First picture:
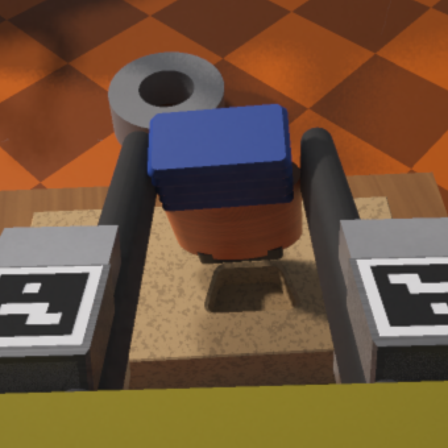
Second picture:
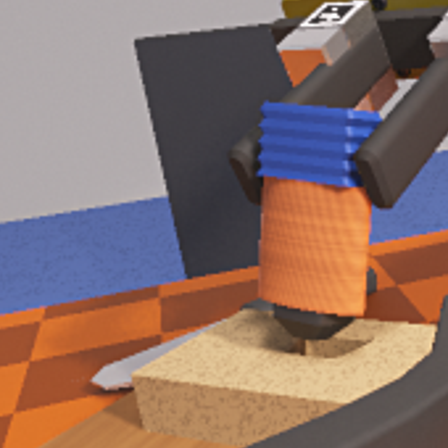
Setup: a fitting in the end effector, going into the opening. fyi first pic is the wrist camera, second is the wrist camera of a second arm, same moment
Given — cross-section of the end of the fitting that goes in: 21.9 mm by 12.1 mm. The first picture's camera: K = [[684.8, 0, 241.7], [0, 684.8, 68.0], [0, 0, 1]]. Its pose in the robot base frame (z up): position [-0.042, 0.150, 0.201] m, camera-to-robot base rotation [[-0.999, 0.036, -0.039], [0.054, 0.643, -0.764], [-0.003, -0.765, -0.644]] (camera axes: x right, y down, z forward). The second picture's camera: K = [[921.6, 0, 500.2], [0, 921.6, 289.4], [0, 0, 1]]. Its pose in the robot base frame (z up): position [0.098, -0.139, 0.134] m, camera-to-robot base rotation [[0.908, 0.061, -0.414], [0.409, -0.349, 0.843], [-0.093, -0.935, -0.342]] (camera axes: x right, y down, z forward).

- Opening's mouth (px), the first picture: (250, 286)
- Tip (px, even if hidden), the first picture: (242, 247)
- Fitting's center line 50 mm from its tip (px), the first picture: (222, 158)
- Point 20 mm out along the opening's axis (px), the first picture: (251, 241)
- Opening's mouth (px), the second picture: (324, 344)
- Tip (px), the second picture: (307, 337)
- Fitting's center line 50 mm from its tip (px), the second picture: (319, 145)
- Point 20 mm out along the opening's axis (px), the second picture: (312, 275)
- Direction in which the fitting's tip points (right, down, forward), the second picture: [-0.09, 0.98, 0.17]
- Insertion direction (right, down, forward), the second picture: [0.09, 0.94, 0.34]
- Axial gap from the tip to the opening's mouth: 5.8 mm
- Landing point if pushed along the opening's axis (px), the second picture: (311, 357)
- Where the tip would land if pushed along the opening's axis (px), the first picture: (242, 259)
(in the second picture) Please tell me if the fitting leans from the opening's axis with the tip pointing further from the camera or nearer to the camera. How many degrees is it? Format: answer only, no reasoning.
Nearer, 7 degrees
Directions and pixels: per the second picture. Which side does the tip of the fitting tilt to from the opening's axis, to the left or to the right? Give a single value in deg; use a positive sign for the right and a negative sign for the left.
-13
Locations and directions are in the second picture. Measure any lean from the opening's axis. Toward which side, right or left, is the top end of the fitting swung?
right
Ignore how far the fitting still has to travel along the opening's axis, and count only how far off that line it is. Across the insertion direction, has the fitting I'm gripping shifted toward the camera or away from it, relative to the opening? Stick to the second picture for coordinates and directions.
It has shifted toward the camera.
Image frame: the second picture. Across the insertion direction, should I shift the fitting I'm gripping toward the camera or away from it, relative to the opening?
I should shift it away from the camera.
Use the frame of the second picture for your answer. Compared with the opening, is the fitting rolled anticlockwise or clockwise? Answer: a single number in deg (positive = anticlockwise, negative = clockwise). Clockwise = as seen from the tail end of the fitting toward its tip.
-1
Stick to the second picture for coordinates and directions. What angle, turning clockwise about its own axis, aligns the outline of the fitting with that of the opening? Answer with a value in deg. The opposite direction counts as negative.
-1
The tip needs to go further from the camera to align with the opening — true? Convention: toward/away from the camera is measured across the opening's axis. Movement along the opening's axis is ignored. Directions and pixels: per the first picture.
No
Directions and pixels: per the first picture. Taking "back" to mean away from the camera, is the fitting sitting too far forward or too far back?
too far back
